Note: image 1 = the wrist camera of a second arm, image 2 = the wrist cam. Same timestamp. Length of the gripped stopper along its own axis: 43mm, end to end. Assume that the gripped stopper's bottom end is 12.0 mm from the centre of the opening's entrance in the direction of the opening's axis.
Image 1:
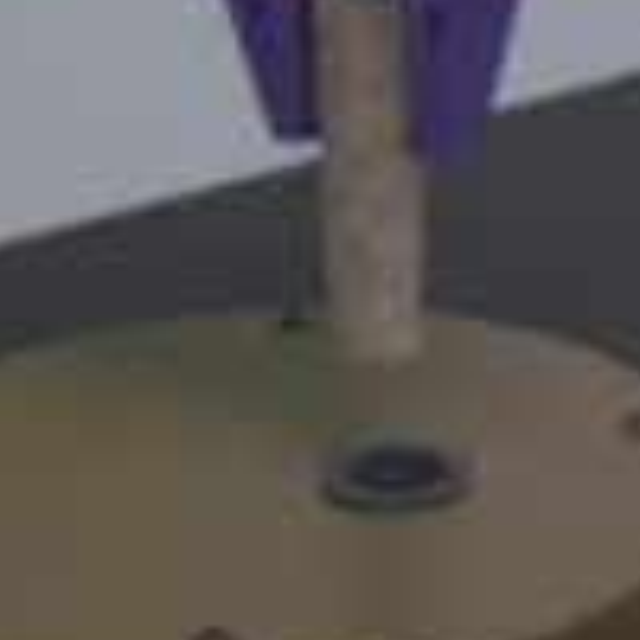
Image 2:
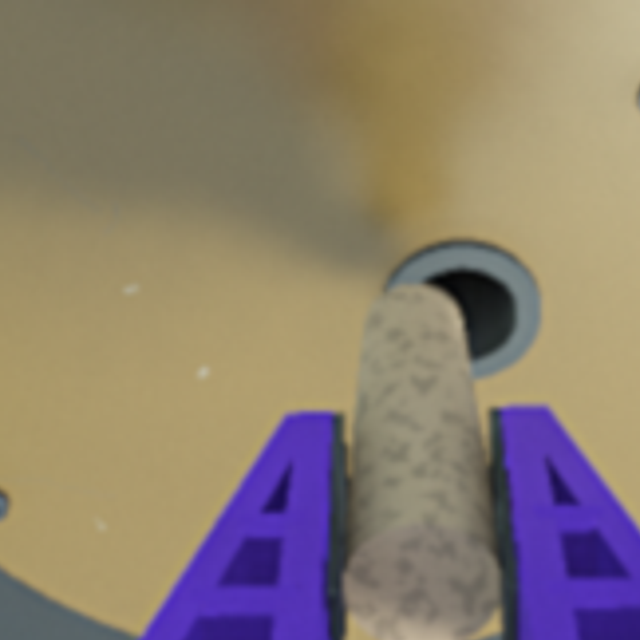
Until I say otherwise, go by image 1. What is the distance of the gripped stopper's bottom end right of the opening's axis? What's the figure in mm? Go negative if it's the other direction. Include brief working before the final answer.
Tip at (375, 349), opening at (394, 471)
Gap along the axis ≈ 12.0 mm
Pushed straight in, it lands at (379, 443)
Its miss has a component of 13.8 px left
Scale that way ≈ 8.45 px/mm
Offset = 13.8 / 8.45 = 1.6 mm
So: -1.6
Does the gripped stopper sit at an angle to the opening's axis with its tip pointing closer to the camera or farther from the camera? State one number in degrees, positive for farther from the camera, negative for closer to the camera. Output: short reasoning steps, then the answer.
If it were straight, the gripped stopper would be seen about 69° from end-on
It's seen about 72° from end-on
Its rear end leans 72 - 69 = 3° farther from the camera, so its tip points closer to the camera
So: -3
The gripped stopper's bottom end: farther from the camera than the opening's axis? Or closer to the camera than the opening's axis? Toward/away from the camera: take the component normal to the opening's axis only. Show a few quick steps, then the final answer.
Image 1: tip at (375, 349), opening at (394, 471)
Image 2: tip at (412, 327), opening at (461, 315)
Let g be the gap along the axis, d the offset away from image 1's camera, and s the offset to the right in image 1
s ≈ -1.6 mm
In image 1 it looks 14.4 mm out along the axis: 0.91 g + 0.41 d = 14.4
In image 2 it looks 0.8 mm out along the axis: 0.54 g - 0.76 d - 0.36 s = 0.8
Solving: g = 12.1 mm, d = 8.3 mm
So: farther
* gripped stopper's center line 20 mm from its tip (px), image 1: (372, 185)
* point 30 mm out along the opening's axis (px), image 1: (383, 226)
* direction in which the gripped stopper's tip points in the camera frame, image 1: [0.01, 0.97, 0.24]
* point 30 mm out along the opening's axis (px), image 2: (474, 487)
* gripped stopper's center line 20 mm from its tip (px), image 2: (416, 434)
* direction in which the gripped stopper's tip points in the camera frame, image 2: [0.04, -0.47, 0.88]
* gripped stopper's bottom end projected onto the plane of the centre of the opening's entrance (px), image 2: (410, 266)
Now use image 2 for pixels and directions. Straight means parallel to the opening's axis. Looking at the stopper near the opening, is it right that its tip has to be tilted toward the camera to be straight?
Yes
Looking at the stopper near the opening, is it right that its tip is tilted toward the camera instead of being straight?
No
